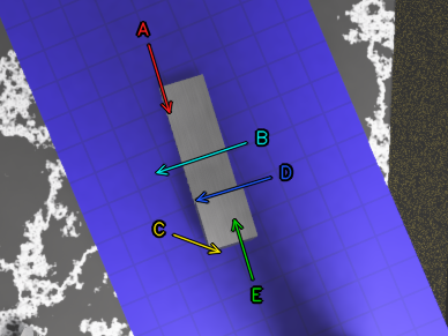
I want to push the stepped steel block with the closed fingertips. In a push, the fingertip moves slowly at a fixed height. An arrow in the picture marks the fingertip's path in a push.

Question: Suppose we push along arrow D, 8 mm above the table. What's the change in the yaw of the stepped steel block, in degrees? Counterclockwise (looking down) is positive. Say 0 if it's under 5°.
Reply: -41
